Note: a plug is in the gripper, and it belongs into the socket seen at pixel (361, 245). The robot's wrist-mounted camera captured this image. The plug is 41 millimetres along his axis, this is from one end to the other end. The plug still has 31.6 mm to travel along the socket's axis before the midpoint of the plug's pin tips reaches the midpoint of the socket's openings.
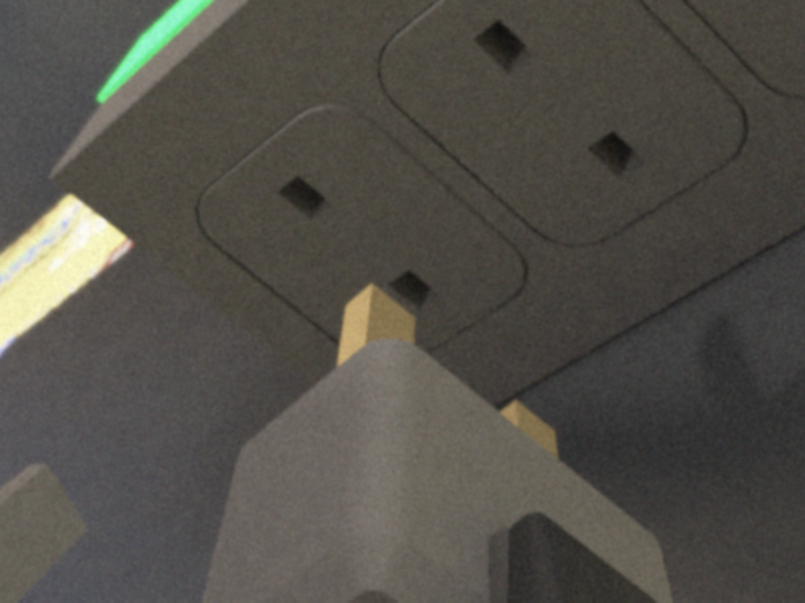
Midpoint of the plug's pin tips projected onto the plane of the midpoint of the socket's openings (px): (477, 185)
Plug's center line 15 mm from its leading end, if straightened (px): (436, 488)

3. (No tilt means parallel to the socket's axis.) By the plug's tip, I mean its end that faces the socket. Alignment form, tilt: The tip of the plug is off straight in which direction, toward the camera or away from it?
The tip is off straight by 7.9° away from the camera.

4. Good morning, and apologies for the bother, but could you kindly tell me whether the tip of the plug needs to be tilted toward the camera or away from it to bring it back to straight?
Toward
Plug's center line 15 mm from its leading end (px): (453, 476)

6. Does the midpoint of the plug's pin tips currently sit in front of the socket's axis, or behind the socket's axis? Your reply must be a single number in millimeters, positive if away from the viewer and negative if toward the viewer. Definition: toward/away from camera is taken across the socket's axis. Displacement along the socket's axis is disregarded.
-14.9

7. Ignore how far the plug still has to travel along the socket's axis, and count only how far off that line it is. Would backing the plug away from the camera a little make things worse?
No

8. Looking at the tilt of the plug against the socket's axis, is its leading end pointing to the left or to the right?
Left

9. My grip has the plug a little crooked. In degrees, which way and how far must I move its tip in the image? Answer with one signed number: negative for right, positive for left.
-5.0°
